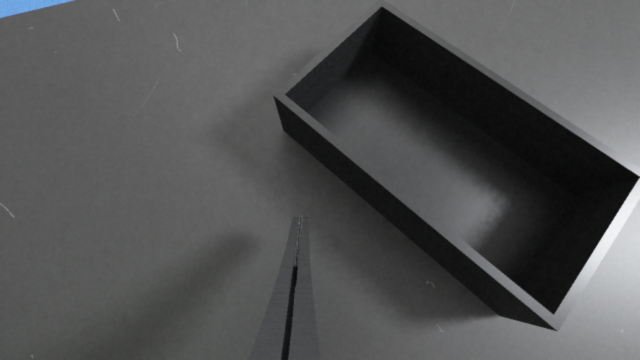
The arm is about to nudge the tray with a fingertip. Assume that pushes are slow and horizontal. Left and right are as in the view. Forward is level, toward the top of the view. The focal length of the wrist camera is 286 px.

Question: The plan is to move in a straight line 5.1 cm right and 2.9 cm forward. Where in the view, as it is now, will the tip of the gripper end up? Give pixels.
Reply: (406, 165)

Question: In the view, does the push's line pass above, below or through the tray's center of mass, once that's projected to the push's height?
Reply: Through it

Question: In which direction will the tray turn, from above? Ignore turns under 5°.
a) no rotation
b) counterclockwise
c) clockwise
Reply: a

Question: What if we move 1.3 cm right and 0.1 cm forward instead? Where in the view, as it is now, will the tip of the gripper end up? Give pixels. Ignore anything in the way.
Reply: (329, 223)

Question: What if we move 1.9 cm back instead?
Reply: (299, 268)
